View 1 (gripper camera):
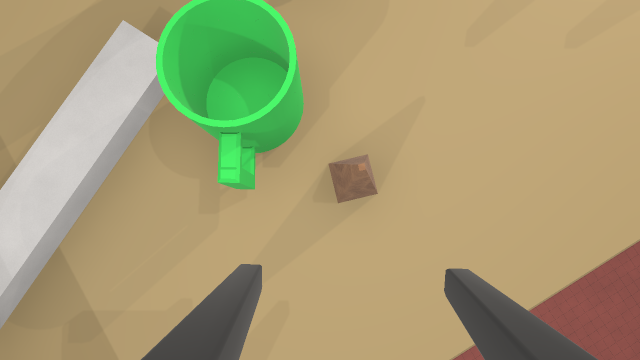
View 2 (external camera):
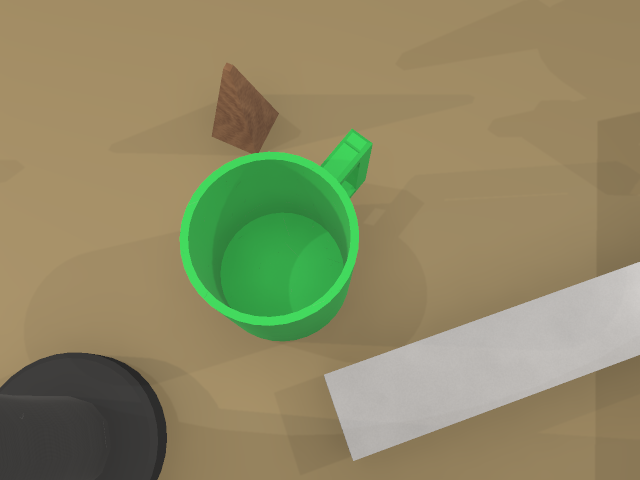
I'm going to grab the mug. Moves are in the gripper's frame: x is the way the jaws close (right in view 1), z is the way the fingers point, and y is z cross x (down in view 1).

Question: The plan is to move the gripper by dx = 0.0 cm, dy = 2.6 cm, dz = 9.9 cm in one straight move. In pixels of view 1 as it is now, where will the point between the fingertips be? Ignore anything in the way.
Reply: (339, 251)

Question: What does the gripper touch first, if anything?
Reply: Nothing
